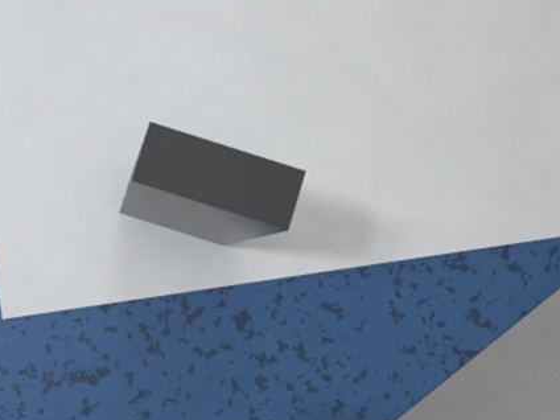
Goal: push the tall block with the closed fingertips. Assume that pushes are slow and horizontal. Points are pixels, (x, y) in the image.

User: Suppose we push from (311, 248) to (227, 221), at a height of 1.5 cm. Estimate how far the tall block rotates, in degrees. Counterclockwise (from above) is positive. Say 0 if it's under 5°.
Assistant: 0
